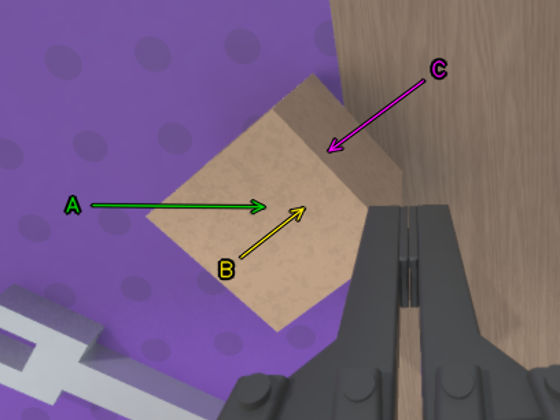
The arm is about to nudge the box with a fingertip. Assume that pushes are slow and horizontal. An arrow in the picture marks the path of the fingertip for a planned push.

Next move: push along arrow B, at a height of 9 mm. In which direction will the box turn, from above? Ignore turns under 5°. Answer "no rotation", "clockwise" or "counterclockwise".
counterclockwise
